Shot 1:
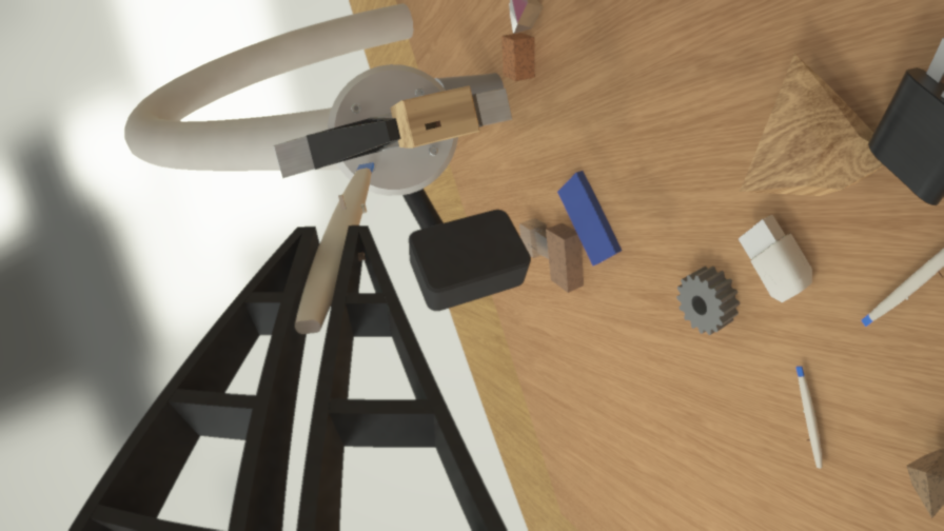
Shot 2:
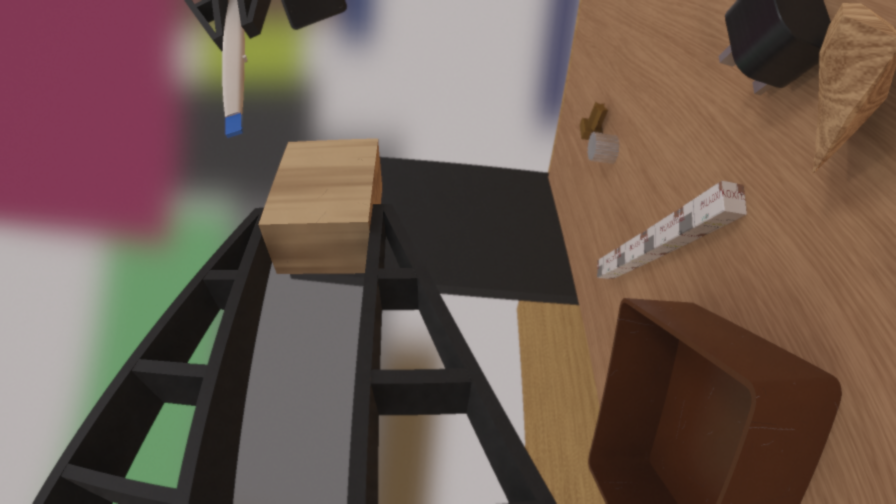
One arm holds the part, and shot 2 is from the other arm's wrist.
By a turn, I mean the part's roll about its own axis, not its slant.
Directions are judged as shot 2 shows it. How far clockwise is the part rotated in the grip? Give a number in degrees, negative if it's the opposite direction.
+9
